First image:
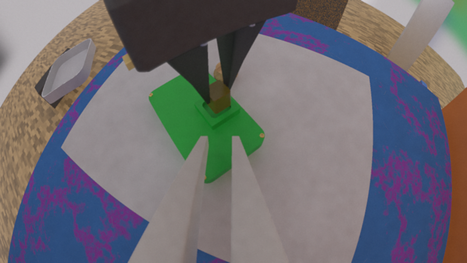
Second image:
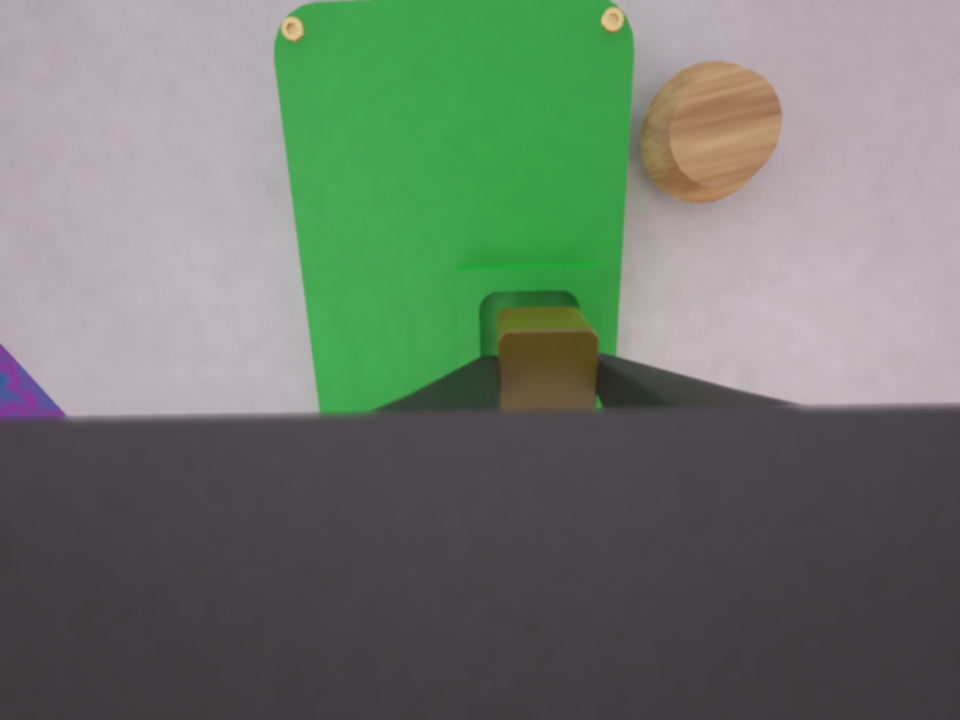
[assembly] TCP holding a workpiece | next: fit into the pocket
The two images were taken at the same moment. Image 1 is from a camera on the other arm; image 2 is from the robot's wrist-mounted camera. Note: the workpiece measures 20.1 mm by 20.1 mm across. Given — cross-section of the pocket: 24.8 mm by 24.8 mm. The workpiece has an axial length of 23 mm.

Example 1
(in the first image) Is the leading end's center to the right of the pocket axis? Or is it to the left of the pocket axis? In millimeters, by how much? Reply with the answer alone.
2.2 mm right
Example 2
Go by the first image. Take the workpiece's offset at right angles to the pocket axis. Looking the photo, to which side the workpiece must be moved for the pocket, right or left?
Left
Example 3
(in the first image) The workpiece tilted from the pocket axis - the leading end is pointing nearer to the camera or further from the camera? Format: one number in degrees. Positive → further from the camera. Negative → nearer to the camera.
0
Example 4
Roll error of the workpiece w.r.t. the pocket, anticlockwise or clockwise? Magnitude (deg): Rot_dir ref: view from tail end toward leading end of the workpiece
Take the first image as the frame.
0°
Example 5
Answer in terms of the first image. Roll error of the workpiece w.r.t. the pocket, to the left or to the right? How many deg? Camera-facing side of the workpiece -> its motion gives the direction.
0°
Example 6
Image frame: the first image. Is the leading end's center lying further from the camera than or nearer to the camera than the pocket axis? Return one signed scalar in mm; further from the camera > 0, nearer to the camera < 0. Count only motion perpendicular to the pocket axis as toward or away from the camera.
0.1
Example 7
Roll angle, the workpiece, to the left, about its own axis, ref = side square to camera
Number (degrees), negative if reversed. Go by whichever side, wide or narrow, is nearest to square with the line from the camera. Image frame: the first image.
-29
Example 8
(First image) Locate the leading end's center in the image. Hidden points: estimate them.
[218, 103]
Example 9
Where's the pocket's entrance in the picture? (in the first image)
[216, 105]
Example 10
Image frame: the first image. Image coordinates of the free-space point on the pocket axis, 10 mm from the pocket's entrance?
[215, 100]
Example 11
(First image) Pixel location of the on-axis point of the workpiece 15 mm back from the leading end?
[217, 94]
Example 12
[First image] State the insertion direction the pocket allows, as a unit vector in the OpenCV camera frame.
[0.00, 0.44, 0.90]
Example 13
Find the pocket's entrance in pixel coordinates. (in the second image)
[529, 340]
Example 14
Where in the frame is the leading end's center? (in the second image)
[538, 347]
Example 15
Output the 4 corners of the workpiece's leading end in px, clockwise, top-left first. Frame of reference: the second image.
[498, 309], [579, 307], [576, 383], [499, 384]
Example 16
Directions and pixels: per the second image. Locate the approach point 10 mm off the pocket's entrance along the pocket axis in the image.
[532, 351]
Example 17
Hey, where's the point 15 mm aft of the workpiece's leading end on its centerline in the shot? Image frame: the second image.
[544, 366]
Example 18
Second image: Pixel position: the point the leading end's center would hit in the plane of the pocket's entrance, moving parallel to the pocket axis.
[537, 343]
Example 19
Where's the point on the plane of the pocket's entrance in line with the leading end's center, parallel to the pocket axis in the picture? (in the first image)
[218, 105]
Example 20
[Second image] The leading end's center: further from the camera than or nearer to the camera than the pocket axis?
Further
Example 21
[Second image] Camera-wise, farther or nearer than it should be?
Farther
